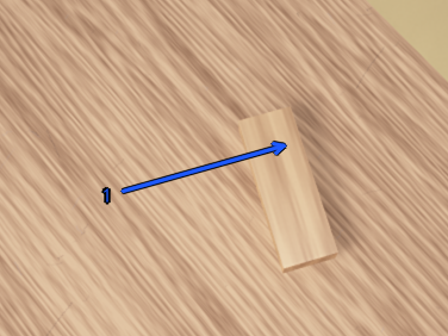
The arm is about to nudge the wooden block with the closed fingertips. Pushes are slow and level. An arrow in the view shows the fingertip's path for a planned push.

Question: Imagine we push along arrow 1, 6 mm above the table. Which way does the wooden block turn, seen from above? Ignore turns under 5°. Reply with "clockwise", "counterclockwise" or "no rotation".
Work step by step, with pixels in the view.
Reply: The push goes from [123, 191] to [283, 145].
In the view, it goes mostly right.
The center of mass is at [286, 189].
The push's line passes above the center of mass.
Pushing right, above the center of mass, turns it clockwise.
Answer: clockwise
